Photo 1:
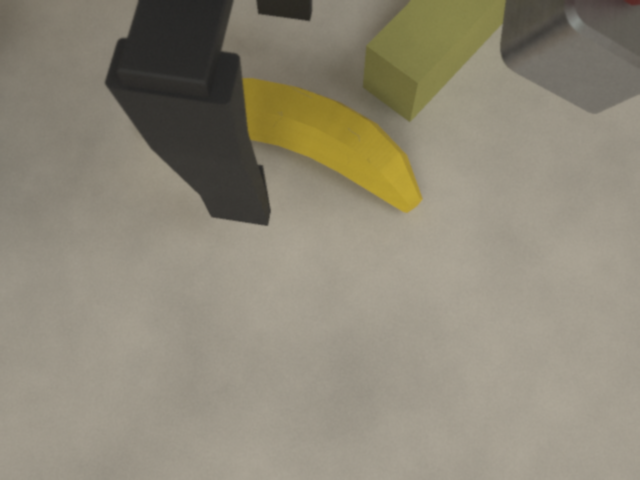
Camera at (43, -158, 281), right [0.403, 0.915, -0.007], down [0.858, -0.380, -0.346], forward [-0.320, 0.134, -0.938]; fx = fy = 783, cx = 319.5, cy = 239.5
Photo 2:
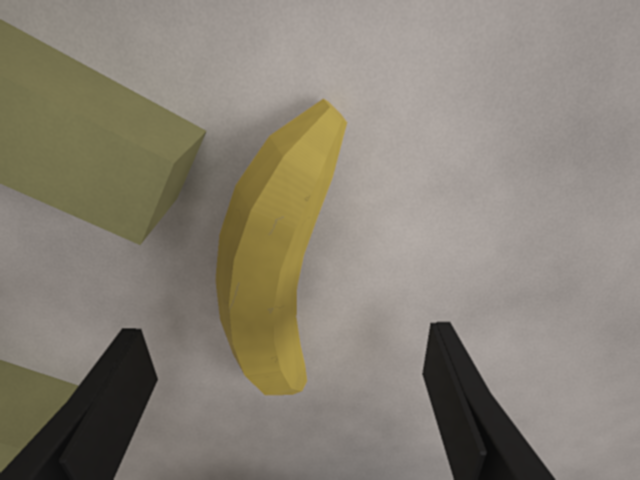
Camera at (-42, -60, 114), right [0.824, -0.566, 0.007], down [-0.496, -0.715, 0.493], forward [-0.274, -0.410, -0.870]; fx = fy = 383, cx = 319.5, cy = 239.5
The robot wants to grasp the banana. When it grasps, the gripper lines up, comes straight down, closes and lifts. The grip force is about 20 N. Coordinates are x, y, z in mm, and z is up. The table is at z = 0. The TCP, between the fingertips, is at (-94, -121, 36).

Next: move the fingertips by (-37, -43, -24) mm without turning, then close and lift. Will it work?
No.

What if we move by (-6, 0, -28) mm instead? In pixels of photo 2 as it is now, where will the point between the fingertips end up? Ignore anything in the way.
(279, 299)
